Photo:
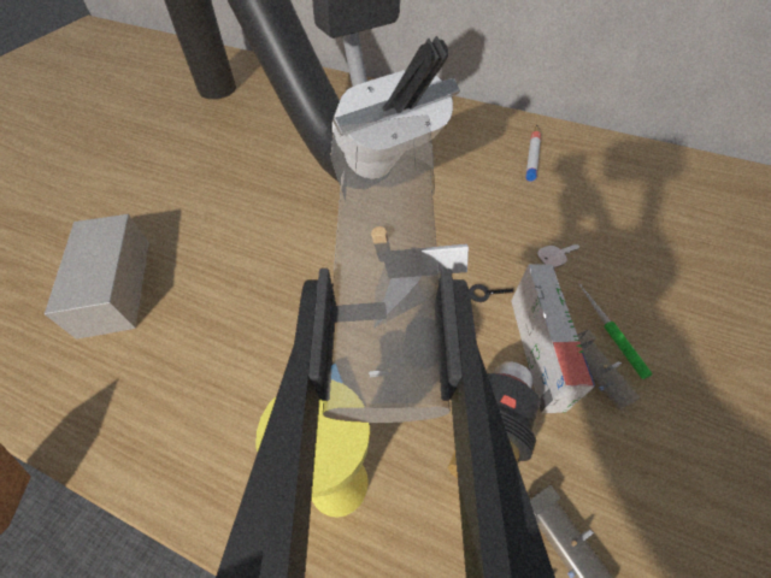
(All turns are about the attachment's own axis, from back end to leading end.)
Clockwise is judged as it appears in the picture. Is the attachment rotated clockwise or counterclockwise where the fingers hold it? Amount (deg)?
counterclockwise, 8 deg
